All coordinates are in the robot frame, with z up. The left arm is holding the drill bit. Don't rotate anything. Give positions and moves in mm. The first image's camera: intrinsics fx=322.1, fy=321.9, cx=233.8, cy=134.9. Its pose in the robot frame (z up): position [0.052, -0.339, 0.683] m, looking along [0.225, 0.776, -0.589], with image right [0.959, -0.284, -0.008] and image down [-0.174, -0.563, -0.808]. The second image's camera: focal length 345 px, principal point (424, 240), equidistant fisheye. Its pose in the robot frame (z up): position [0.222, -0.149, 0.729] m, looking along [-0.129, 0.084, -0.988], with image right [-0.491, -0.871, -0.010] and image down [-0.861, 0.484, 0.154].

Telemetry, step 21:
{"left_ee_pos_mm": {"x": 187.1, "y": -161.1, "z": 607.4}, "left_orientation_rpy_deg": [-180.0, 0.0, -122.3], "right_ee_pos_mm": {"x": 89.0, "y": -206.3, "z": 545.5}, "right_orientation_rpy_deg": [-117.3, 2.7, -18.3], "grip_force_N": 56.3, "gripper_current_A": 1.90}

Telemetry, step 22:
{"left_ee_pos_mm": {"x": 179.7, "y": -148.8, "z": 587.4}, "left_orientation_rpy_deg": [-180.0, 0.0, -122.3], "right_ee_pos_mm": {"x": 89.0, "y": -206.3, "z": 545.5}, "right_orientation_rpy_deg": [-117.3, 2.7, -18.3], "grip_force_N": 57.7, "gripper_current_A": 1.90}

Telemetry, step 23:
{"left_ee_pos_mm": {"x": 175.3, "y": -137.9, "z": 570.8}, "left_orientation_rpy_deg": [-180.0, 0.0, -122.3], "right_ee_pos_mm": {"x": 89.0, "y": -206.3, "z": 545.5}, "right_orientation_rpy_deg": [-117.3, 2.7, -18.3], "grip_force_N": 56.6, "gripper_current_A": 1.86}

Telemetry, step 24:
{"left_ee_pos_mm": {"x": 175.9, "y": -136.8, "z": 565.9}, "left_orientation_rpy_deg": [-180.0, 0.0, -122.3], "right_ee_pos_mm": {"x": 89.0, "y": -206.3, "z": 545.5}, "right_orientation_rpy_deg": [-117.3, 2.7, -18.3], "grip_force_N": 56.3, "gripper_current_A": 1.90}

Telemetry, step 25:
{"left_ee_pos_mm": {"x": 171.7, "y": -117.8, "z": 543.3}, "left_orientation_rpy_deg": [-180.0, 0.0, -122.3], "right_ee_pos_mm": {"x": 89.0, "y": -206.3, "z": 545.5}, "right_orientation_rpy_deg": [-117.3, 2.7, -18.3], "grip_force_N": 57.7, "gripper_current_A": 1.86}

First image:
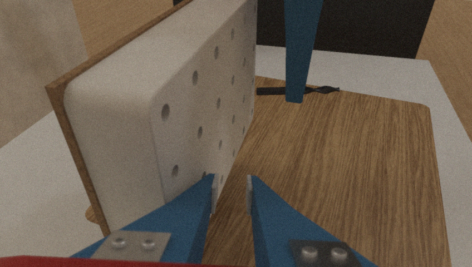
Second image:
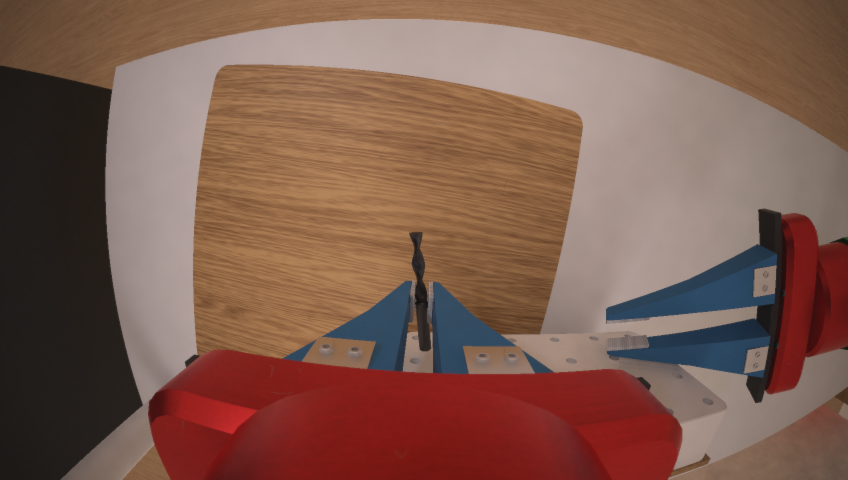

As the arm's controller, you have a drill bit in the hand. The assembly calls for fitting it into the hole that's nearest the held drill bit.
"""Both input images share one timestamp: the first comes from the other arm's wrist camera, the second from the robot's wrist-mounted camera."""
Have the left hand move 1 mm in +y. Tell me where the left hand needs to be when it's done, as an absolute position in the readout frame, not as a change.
{"x": 171.7, "y": -116.8, "z": 543.3}
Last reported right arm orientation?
[-117.3, 2.7, -18.3]
